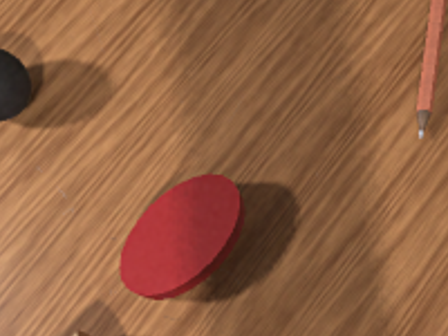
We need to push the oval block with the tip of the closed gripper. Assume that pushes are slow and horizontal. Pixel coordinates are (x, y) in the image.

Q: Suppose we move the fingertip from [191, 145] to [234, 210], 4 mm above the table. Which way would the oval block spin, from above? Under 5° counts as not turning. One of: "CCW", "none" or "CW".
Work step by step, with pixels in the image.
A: In the image, it goes mostly down.
The center of mass is at [184, 237].
The push's line passes right of the center of mass.
Pushing down, right of the center of mass, turns it clockwise.
Answer: CW
